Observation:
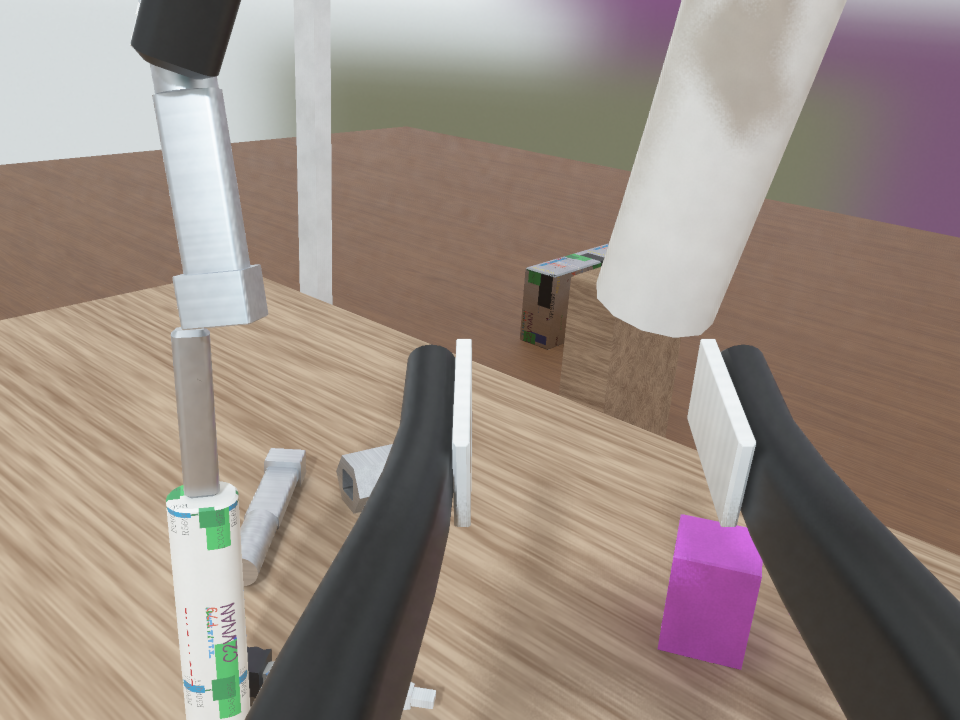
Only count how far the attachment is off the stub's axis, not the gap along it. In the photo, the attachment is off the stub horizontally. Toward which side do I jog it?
The left side
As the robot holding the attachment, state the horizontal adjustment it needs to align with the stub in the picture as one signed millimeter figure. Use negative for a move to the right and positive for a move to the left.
+7.2 mm
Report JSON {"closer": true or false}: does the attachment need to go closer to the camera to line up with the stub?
{"closer": false}
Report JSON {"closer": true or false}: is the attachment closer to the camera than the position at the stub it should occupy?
{"closer": true}
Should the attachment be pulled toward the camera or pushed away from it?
pushed
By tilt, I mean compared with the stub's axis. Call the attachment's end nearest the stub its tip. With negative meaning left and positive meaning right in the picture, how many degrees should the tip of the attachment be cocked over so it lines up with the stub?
-6°
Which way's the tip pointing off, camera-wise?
Toward the camera.
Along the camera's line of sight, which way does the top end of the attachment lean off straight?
Away from the camera
